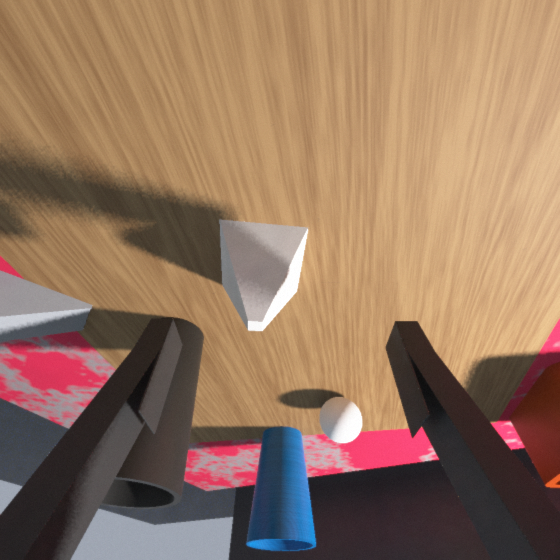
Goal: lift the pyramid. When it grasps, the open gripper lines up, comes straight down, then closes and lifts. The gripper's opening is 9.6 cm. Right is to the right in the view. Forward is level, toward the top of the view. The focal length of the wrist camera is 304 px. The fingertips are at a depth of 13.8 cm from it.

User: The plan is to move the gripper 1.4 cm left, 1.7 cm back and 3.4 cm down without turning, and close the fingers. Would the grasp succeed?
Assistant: Yes.

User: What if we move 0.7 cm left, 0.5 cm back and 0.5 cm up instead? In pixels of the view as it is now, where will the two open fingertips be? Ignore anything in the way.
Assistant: (163, 347) and (374, 350)

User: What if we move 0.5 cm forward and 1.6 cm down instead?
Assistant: (184, 299) and (384, 301)

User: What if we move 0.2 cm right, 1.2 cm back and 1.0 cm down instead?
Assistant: (191, 331) and (382, 333)

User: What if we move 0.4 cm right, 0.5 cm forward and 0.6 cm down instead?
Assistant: (187, 315) and (396, 317)

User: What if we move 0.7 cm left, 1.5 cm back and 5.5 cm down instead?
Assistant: (196, 277) and (350, 279)

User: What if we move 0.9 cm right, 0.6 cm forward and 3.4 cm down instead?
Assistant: (210, 273) and (393, 275)

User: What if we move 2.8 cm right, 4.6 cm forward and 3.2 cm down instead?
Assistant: (239, 208) and (463, 209)
